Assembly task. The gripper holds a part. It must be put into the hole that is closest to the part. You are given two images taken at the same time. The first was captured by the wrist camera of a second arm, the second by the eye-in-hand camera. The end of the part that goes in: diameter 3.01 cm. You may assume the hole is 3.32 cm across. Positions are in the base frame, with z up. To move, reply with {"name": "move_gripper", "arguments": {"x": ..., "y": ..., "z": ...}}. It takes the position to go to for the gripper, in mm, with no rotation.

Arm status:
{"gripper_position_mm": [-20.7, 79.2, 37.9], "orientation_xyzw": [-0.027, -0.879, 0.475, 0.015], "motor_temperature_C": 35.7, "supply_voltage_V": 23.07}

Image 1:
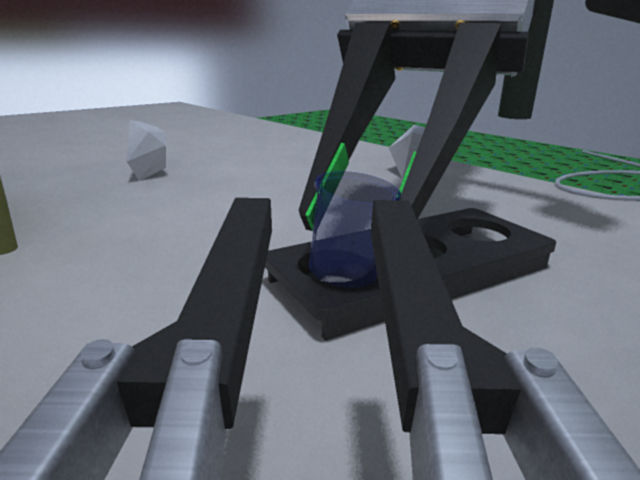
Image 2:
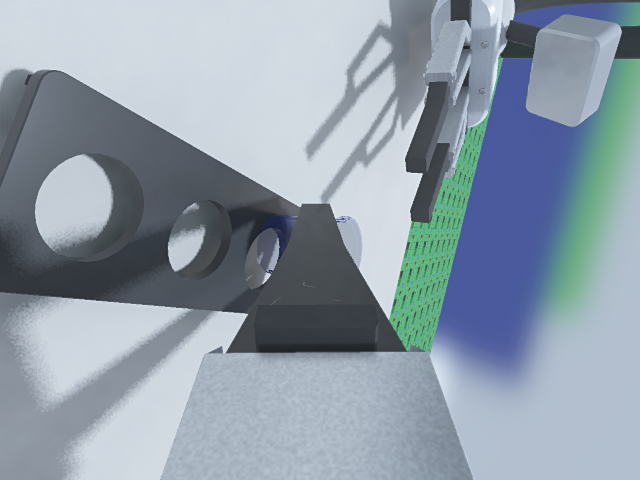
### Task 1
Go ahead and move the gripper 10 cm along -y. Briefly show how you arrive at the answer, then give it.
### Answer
Now at [-20.7, 79.2, 37.9]
Move by [0.0, -100.0, 0.0]
x: -20.7 + 0.0 = -20.7
y: 79.2 - 100.0 = -20.8
z: 37.9 + 0.0 = 37.9
Answer: {"name": "move_gripper", "arguments": {"x": -20.7, "y": -20.8, "z": 37.9}}

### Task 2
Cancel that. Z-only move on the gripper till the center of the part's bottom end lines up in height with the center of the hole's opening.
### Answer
{"name": "move_gripper", "arguments": {"x": -20.7, "y": 79.2, "z": 35.8}}
